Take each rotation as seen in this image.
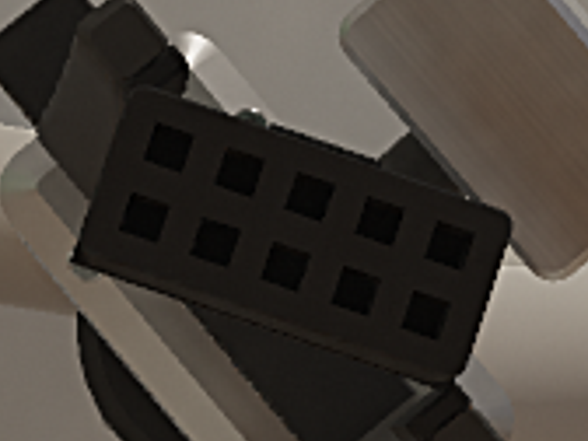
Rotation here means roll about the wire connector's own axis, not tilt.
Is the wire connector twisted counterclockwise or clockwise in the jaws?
Counterclockwise
